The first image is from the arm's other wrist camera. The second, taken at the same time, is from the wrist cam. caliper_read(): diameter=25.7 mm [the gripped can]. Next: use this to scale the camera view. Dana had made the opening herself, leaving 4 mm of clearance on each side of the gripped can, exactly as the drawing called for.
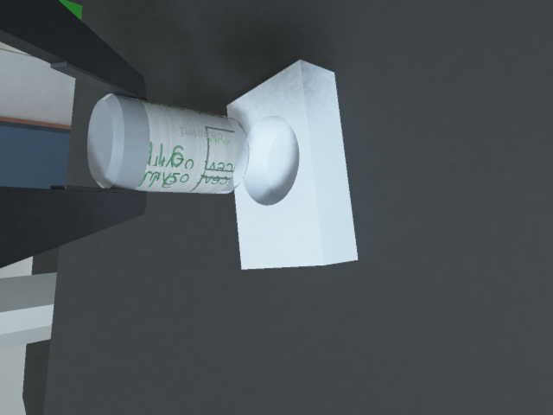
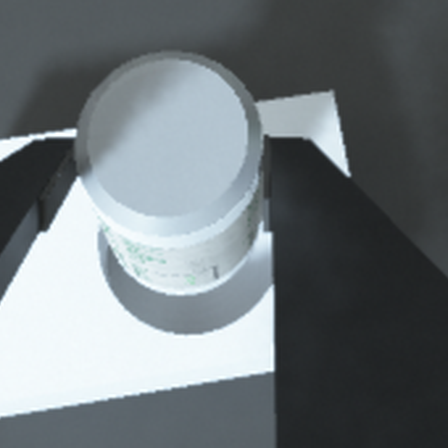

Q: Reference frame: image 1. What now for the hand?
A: It's lined up and straight, so guide it straight in.

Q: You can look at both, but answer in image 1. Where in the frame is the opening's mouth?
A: (267, 161)

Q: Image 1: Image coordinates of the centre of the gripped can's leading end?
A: (230, 156)

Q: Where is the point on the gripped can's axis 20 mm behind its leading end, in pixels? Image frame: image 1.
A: (176, 150)

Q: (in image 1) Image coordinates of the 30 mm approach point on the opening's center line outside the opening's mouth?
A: (197, 153)

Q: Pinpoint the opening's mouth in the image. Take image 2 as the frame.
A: (191, 234)

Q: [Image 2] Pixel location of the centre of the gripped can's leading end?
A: (185, 215)

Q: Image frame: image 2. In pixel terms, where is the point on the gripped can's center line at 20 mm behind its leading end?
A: (177, 181)

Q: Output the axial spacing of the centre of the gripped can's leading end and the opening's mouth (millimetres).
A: 17.9

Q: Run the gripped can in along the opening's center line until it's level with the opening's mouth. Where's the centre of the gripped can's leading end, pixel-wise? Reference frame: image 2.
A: (190, 241)

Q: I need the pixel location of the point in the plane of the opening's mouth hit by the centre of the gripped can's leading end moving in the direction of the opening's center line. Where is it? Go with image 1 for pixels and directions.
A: (269, 160)

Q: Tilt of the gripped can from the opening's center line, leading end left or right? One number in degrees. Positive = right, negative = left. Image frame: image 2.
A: -0.2
